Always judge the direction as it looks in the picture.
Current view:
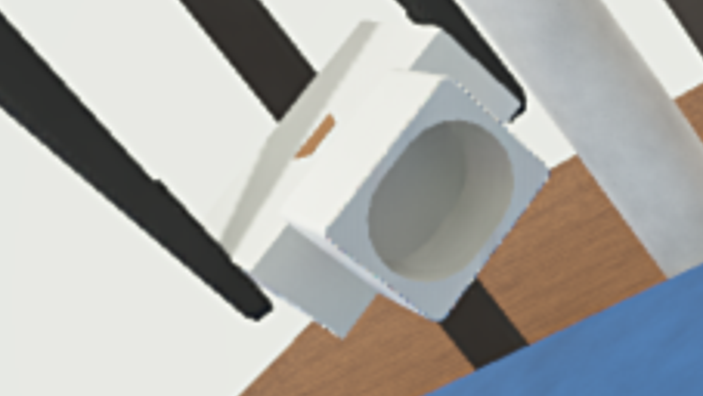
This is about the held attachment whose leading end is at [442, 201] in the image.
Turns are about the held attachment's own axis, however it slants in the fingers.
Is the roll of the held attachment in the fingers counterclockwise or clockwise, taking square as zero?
counterclockwise

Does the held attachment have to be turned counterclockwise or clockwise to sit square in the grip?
clockwise
